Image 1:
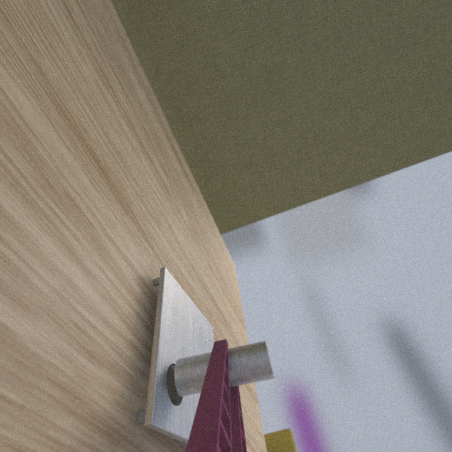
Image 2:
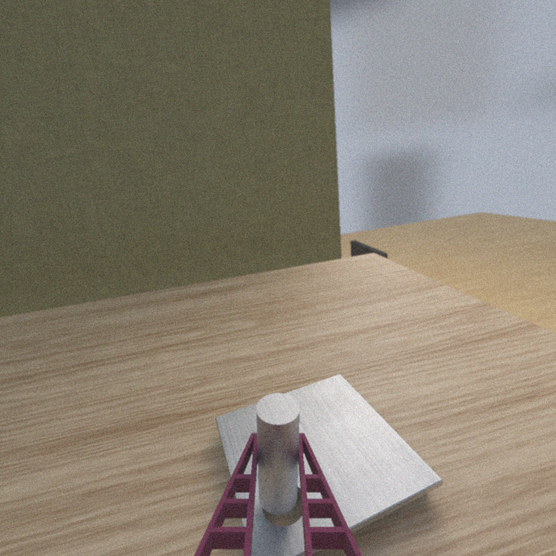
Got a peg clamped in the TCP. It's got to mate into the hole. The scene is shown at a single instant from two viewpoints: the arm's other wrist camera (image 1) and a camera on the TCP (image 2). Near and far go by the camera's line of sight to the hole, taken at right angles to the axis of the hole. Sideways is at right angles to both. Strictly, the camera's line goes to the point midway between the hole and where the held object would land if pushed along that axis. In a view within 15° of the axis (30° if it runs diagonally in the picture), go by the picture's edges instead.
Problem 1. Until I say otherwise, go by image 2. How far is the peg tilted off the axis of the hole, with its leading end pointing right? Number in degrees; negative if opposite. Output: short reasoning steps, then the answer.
Leading end at (277, 494)
30 mm back along its center line: (277, 439)
If it were straight, that would be at (269, 439)
The difference has a component of 8.5 px right
At about 2.59 px/mm, that's 8.5 / 2.59 = 3.3 mm
Its back end leans asin(3.3 / 30) = 6° that way, so its leading end points left
Final answer: -6
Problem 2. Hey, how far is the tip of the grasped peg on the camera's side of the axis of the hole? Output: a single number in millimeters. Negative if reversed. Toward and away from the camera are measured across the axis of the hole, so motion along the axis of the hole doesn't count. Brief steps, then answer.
Image 2: leading end at (277, 494), hole at (283, 502)
Image 1: leading end at (180, 377), hole at (175, 383)
Let g be the gap along the axis, d the offset away from image 2's camera, and s the offset to the right in image 2
s ≈ -1.9 mm
In image 2 it looks 3.1 mm out along the axis: 0.58 g + 0.81 d + 0.01 s = 3.1
In image 1 it looks 2.8 mm out along the axis: 0.9 g + 0.25 d + 0.35 s = 2.8
Solving: g = 3.5 mm, d = 1.4 mm
Final answer: -1.4
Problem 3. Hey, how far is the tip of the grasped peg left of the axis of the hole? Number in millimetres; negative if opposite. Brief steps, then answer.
Leading end at (277, 494), hole at (283, 502)
Gap along the axis ≈ 3.5 mm
Pushed straight in, it lands at (278, 500)
Its miss has a component of 4.6 px left
Scale that way ≈ 2.39 px/mm
Offset = 4.6 / 2.39 = 1.9 mm
Final answer: 1.9
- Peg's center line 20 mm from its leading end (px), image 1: (219, 369)
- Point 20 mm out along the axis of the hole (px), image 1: (213, 372)
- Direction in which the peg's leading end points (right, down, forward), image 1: [-0.97, 0.24, 0.08]
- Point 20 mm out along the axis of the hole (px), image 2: (278, 467)
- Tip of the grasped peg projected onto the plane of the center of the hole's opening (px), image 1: (174, 378)
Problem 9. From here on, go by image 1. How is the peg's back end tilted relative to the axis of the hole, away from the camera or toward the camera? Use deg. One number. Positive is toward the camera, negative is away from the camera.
-5
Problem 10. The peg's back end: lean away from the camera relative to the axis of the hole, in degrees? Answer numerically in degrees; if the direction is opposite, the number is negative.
5
